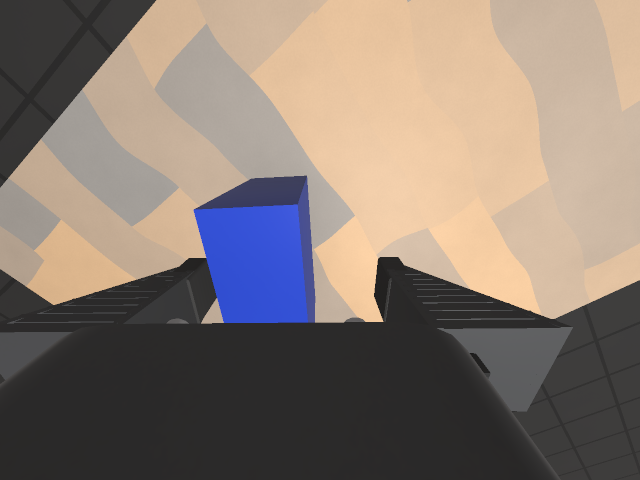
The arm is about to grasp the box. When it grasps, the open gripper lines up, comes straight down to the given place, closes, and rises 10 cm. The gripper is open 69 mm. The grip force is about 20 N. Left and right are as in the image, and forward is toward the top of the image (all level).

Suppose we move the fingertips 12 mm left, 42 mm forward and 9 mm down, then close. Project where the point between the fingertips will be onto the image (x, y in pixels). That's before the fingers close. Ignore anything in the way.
(262, 173)

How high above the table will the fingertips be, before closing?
49 mm

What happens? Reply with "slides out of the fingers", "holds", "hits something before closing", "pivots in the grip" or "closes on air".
holds

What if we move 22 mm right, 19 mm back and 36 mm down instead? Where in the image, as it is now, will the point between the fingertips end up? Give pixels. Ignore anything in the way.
(338, 272)

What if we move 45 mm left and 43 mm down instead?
(225, 239)
